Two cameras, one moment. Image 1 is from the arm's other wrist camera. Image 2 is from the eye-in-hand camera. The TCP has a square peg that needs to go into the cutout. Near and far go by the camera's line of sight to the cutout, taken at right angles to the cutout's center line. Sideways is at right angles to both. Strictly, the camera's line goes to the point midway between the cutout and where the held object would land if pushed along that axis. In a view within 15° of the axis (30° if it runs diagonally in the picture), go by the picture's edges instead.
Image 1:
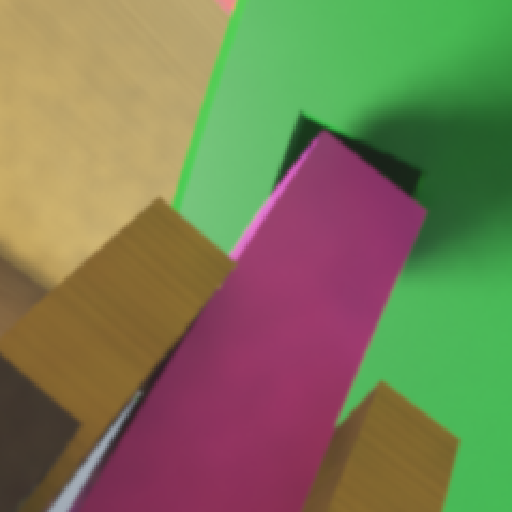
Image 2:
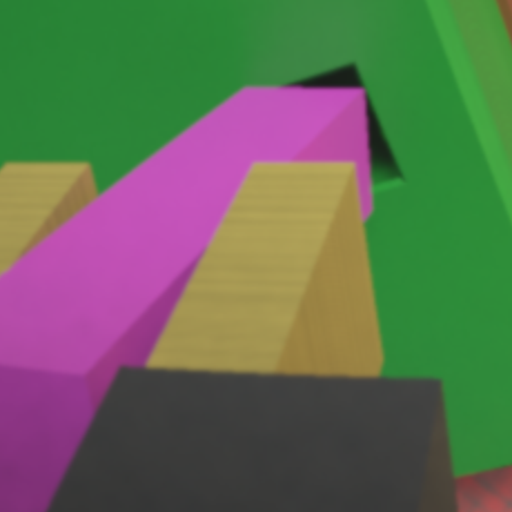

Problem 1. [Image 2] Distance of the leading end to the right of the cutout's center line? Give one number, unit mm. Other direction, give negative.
-1

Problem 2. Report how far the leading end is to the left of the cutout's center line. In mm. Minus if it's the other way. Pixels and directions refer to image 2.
+1

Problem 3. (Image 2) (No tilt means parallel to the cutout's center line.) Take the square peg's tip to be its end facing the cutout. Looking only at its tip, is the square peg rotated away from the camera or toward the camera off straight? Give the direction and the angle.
Away from the camera, 2.9°

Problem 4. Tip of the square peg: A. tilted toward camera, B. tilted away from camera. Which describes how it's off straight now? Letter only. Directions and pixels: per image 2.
B

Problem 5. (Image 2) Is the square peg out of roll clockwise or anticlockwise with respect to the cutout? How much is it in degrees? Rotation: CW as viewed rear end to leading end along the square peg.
clockwise, 16.9°

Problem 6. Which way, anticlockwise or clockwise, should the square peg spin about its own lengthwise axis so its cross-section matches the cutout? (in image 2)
anticlockwise

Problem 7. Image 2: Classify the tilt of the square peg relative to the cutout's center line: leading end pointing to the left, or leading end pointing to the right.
right

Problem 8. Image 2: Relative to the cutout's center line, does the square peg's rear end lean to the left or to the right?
left

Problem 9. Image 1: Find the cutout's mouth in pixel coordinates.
(340, 200)

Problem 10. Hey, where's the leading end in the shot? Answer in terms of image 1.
(340, 211)

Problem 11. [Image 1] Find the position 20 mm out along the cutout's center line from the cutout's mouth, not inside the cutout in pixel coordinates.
(275, 280)

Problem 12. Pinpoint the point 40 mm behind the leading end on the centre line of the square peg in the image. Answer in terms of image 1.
(198, 473)

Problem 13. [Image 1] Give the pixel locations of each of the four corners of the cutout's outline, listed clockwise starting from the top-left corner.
(303, 117), (421, 173), (376, 279), (265, 225)

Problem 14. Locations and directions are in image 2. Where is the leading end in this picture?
(308, 149)

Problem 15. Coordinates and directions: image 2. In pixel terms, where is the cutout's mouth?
(318, 143)

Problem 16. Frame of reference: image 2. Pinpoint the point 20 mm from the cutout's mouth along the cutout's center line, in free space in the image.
(274, 232)

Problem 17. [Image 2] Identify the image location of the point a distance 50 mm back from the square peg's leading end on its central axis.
(88, 379)

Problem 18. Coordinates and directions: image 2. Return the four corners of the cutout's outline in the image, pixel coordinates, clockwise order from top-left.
(237, 106), (351, 68), (399, 180), (288, 213)

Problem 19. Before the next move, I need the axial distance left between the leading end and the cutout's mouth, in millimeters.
2 mm

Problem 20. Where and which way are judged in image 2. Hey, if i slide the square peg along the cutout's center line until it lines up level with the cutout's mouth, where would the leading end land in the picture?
(311, 142)

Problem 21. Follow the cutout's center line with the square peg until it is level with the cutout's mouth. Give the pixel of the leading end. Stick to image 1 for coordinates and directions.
(345, 205)
